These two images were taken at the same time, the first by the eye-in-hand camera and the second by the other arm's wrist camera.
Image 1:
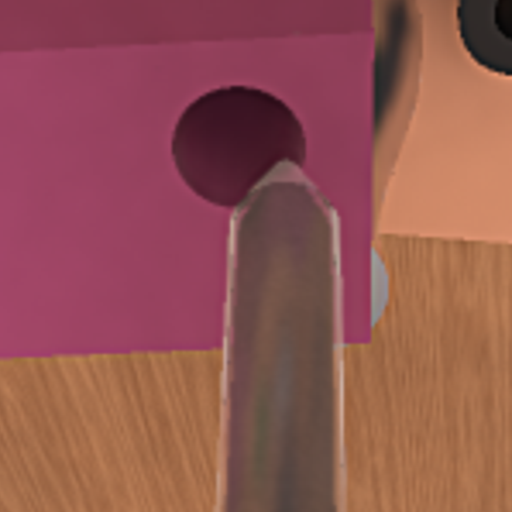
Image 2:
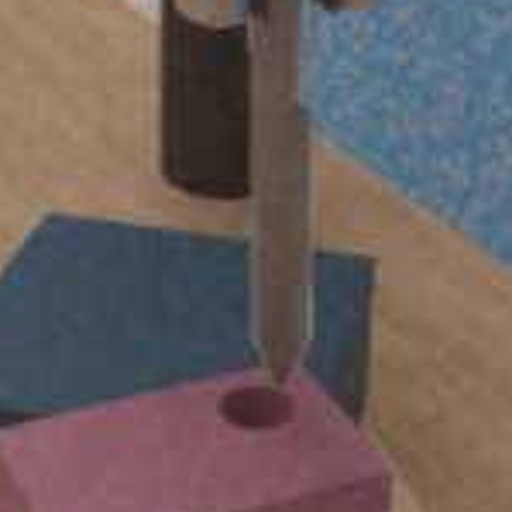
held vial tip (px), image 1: [285, 172]
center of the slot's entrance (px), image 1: [239, 150]
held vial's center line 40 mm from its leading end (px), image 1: [281, 420]
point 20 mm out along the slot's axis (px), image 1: [236, 267]
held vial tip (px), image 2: [281, 384]
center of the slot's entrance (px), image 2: [256, 407]
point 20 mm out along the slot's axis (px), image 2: [258, 321]
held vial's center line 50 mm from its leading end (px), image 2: [282, 155]
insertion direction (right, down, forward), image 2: [-0.04, 0.90, 0.44]
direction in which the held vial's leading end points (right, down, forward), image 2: [-0.01, 0.91, 0.41]
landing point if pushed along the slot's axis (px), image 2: [280, 401]
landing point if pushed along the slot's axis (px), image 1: [285, 149]
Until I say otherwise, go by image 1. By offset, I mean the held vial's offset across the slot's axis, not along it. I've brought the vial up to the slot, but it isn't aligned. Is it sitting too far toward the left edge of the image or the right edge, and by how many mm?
The right edge, 5.3 mm
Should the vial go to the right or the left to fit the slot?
It should go to the left.
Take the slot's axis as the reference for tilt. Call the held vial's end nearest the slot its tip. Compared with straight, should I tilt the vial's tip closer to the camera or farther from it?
Closer to the camera.
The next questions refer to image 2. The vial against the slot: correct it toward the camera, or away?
toward the camera
